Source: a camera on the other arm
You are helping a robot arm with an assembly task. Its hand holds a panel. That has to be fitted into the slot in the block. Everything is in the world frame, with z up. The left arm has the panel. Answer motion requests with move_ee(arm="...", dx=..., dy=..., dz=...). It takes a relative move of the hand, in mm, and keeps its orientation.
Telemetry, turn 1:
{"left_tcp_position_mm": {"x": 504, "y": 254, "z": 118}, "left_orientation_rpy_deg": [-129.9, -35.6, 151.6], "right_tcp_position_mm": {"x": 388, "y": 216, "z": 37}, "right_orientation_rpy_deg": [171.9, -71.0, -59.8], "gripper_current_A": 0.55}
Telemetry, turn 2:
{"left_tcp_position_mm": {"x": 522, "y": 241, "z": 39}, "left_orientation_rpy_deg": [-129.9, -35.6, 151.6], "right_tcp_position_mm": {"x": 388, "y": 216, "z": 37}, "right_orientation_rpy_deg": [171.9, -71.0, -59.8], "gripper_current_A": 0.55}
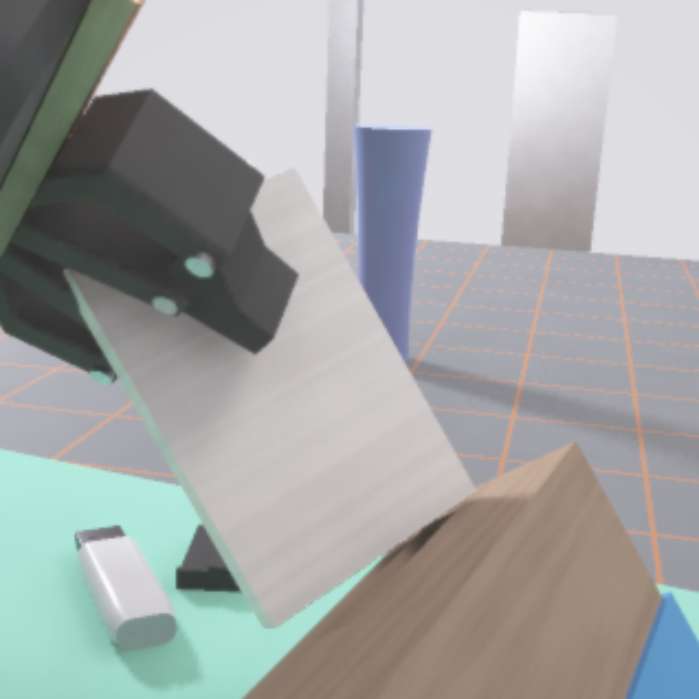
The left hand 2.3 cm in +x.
move_ee(arm="left", dx=23, dy=0, dz=0)
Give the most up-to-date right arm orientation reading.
[171.9, -71.0, -59.8]
